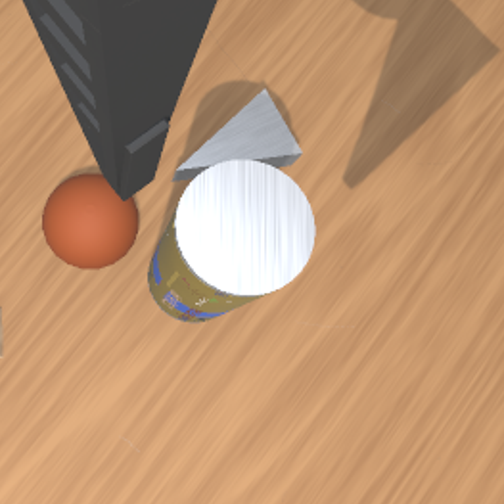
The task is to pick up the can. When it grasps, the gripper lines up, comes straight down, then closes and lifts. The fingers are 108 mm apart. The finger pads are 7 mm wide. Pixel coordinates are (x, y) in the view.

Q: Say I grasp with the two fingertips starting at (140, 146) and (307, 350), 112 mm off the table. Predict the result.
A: It's held firmly, and lifts cleanly.
